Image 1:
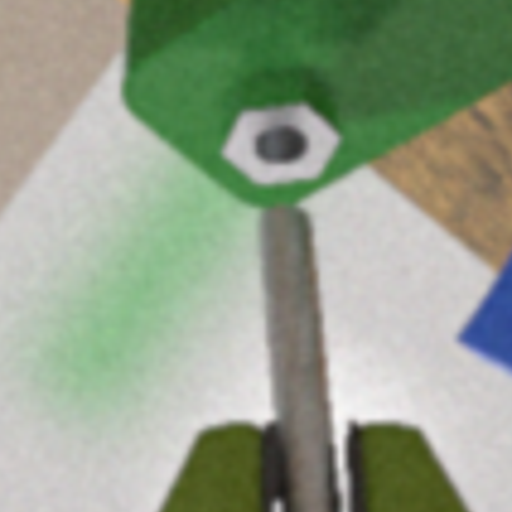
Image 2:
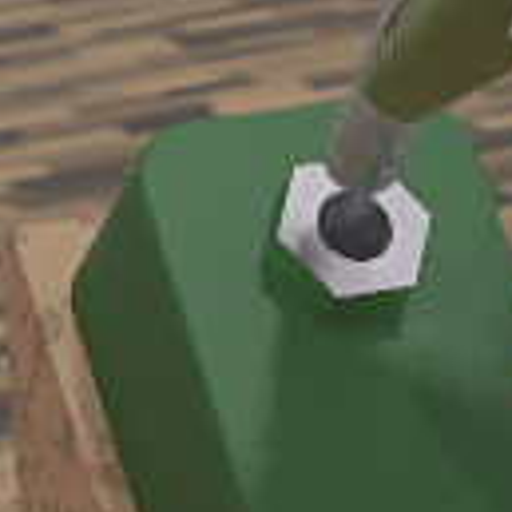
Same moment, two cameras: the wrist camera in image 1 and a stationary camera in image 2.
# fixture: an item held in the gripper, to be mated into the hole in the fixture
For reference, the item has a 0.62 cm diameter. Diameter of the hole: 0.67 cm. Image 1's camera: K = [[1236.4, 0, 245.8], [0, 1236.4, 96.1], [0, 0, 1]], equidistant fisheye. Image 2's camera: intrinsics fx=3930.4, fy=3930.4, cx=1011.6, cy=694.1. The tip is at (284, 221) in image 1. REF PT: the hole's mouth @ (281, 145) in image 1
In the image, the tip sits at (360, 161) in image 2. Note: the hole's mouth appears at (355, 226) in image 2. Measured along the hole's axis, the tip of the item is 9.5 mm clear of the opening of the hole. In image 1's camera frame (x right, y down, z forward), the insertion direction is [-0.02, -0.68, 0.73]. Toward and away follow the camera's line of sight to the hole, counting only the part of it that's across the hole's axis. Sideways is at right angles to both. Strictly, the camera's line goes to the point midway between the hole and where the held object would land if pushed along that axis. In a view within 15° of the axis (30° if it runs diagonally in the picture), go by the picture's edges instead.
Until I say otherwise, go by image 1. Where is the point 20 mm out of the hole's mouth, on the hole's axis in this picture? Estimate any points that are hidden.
(288, 280)
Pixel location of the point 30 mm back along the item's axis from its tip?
(307, 463)
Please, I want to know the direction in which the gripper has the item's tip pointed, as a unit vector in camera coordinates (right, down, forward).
[-0.06, -0.75, 0.66]
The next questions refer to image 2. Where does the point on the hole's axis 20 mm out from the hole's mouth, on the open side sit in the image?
(428, 117)
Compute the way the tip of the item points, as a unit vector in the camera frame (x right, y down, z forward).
[-0.34, 0.34, 0.87]
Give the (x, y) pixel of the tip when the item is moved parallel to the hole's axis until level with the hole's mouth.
(327, 212)
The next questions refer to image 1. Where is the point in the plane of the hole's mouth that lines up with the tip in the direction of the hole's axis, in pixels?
(281, 160)
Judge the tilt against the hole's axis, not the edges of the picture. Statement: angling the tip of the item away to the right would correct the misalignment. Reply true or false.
true
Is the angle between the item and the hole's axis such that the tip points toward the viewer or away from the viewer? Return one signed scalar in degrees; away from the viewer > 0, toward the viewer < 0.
-5
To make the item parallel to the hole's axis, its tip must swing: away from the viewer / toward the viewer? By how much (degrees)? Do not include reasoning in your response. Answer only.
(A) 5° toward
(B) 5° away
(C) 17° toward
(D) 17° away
B
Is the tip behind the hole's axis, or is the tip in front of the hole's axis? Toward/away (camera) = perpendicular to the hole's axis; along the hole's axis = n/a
Behind
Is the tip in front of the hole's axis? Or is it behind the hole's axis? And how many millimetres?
Behind, 2.5 mm
